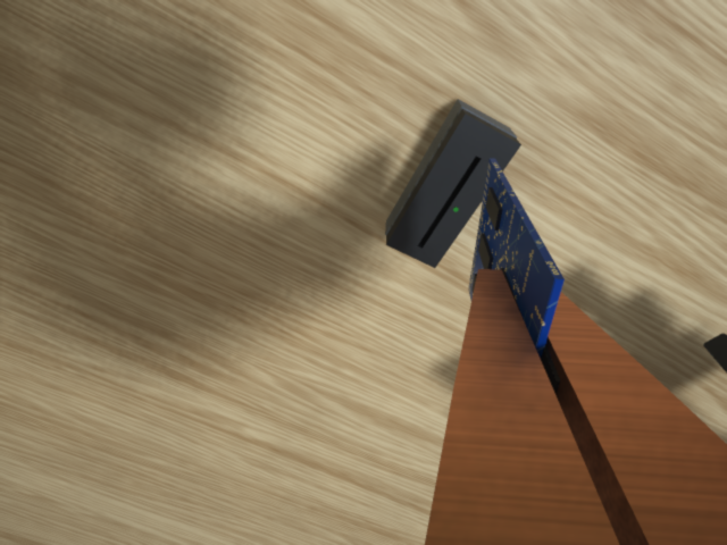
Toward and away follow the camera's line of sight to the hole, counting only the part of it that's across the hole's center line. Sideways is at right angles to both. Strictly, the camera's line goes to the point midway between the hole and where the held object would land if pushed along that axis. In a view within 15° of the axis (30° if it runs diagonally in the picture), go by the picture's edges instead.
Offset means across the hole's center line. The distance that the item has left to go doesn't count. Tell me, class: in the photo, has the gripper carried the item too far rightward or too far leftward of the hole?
It has carried it too far rightward.
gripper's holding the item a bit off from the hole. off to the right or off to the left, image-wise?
to the right
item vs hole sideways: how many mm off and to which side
8.9 mm, right
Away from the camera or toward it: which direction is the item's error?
Toward the camera.
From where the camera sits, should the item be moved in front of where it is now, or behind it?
behind
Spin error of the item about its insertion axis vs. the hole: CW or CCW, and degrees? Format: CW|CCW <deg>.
CCW 26
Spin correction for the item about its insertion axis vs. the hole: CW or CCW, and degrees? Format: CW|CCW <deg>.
CW 26
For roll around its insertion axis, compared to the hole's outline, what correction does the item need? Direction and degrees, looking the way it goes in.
Clockwise 26°
